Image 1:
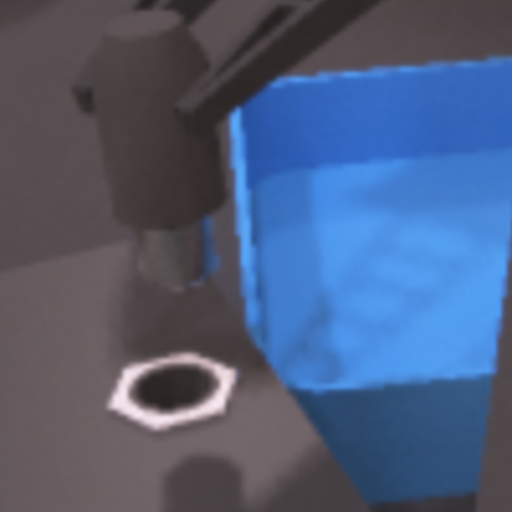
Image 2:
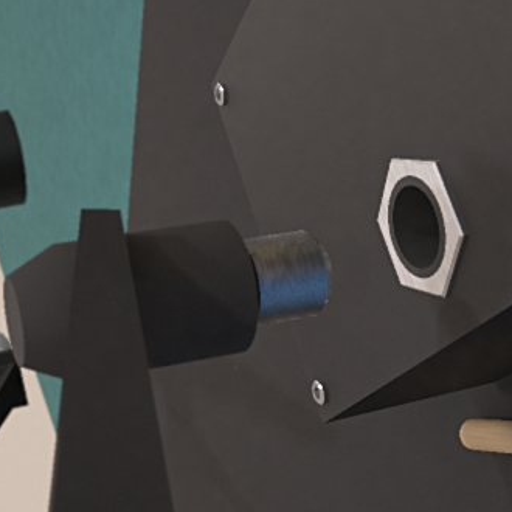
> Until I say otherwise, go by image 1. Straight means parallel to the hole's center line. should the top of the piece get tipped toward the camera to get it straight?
yes
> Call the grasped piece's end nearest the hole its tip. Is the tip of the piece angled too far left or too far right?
Too far right
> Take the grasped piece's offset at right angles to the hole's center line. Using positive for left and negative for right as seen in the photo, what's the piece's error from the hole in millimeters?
-3.9 mm
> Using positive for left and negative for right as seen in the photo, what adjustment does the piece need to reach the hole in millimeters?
+3.9 mm
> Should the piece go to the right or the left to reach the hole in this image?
The left
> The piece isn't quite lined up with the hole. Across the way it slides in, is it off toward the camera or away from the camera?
away
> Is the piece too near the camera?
No
